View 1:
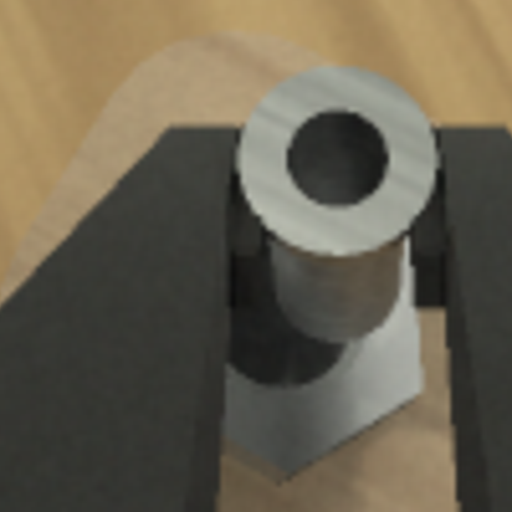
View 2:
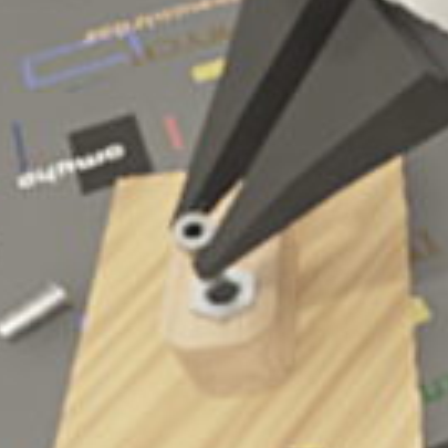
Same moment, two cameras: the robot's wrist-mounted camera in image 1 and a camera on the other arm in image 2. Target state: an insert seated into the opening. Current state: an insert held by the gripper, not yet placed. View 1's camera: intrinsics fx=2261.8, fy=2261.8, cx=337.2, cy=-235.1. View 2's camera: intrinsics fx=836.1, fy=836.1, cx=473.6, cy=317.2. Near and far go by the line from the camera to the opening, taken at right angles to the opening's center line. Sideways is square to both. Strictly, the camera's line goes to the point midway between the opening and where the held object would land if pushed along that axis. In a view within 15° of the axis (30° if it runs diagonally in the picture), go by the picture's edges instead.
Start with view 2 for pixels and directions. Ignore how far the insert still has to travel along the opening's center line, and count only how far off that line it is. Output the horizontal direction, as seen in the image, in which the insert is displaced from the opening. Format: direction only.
left
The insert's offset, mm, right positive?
-1 mm
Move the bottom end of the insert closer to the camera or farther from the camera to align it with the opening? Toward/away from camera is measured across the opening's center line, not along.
Closer
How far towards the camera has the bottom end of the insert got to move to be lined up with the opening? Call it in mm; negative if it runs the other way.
3
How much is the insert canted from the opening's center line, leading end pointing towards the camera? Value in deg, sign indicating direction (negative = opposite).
-12
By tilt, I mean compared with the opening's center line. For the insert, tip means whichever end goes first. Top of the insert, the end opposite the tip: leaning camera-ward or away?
Camera-ward
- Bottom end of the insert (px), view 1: [337, 279]
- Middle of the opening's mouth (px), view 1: [283, 310]
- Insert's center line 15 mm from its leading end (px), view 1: [337, 206]
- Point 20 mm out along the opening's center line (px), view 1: [341, 220]
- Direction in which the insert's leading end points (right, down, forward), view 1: [0.00, 0.50, 0.87]
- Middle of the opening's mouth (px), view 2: [222, 290]
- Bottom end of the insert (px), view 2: [212, 273]
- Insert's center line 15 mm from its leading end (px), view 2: [200, 247]
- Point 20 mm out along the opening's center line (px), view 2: [202, 247]
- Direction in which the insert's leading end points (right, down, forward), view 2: [-0.05, 0.46, 0.88]
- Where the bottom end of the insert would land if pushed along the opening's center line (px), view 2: [217, 286]
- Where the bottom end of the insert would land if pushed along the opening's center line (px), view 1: [320, 304]
